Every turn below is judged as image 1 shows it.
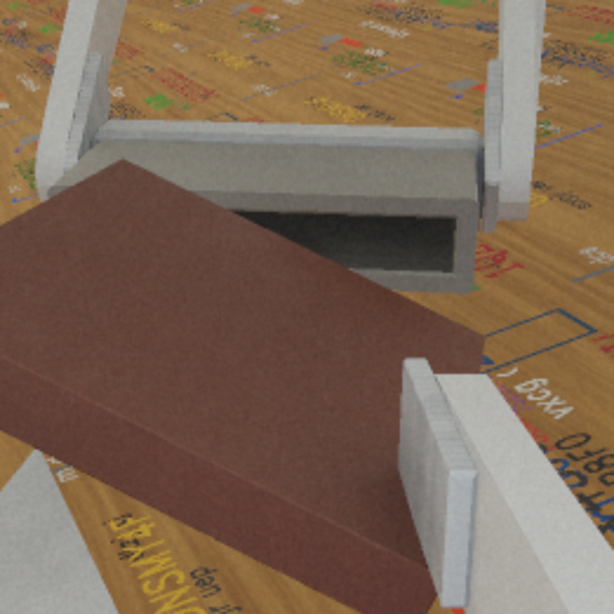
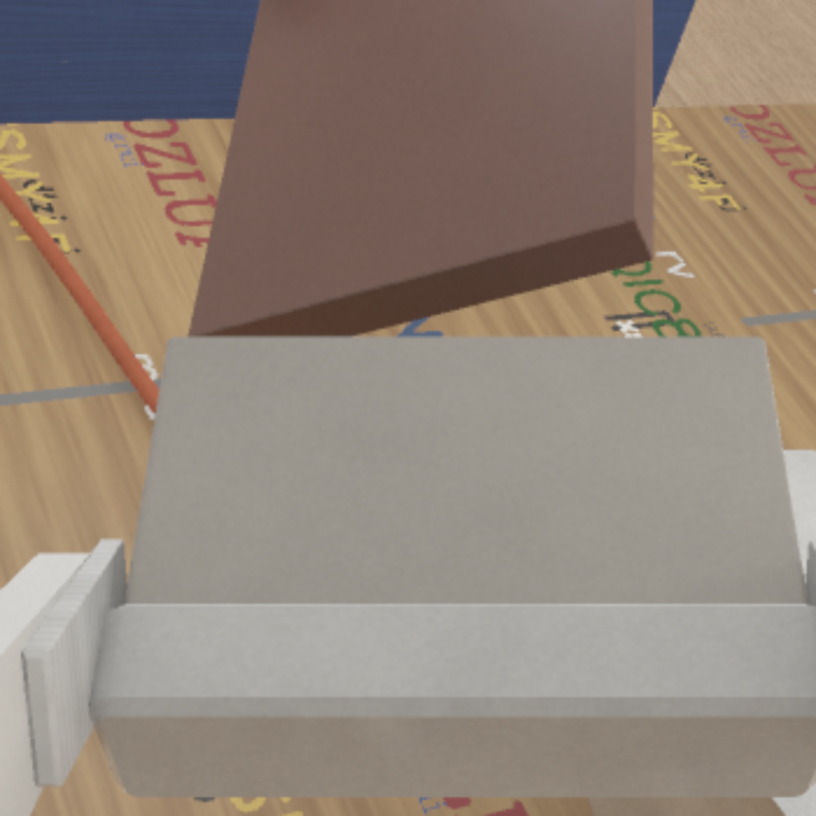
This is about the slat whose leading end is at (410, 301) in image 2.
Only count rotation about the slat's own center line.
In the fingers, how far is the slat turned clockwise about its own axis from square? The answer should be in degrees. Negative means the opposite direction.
24
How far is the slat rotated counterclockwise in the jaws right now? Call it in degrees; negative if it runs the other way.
-24
